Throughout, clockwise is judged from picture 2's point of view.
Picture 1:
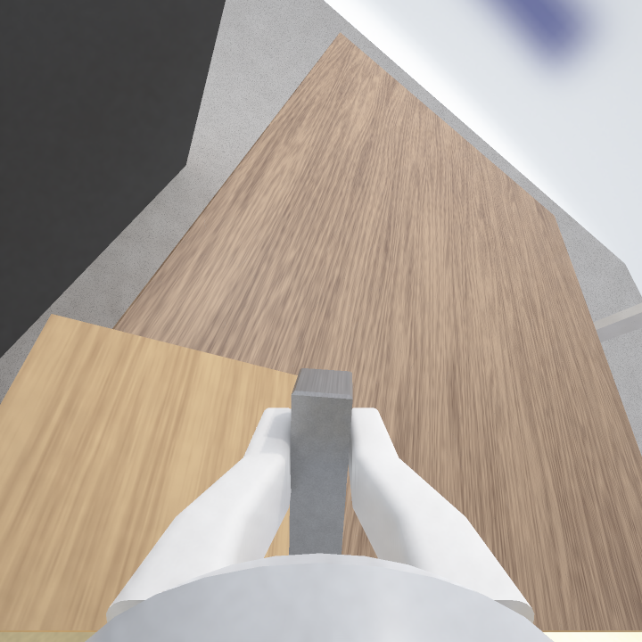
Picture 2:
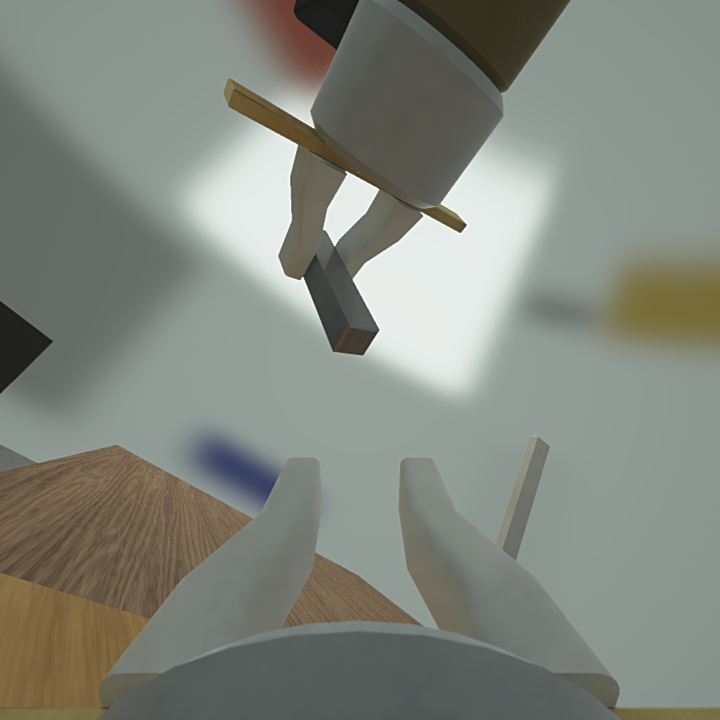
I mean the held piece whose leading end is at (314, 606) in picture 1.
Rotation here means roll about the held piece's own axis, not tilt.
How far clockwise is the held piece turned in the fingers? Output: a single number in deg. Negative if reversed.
-5
